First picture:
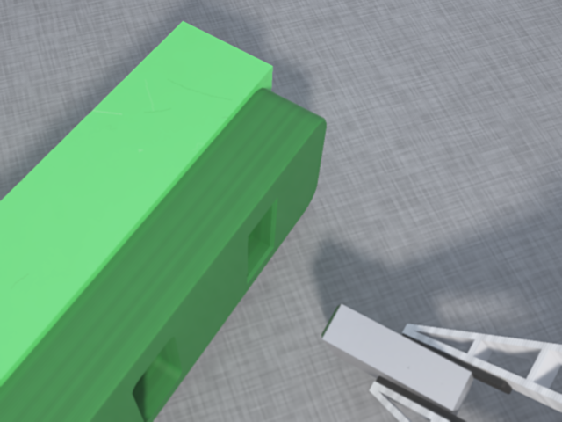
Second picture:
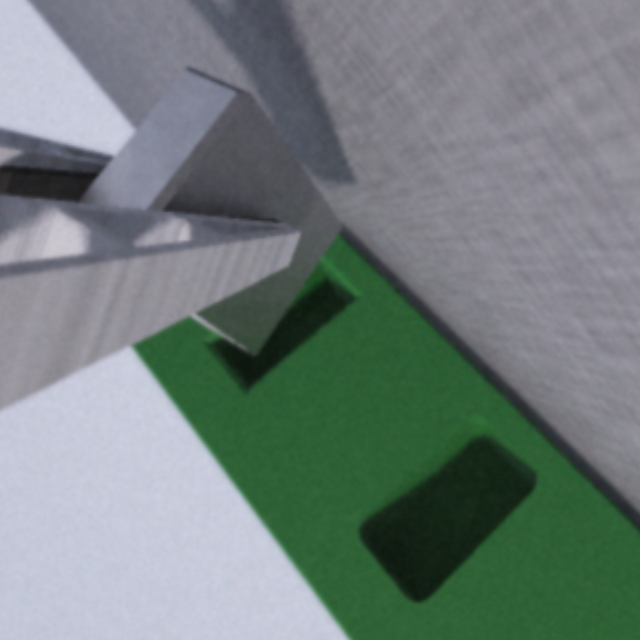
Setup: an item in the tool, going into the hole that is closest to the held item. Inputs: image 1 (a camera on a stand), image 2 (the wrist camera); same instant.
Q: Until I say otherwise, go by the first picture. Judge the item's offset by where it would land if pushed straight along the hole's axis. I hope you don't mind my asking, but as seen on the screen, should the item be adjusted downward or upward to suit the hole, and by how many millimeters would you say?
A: Upward, 11 mm
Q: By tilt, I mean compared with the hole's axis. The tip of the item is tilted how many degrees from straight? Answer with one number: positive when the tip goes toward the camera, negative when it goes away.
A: -6°
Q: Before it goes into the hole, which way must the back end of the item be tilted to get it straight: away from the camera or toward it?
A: The back end must be tilted 6° away from the camera.
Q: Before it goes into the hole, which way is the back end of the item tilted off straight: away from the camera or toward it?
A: The back end is tilted 6° toward the camera.
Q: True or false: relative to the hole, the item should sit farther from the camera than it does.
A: True
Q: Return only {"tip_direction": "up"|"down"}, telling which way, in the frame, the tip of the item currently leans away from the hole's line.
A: {"tip_direction": "down"}
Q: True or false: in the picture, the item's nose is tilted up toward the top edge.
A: False
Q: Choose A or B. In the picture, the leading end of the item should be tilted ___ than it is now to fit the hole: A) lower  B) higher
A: B
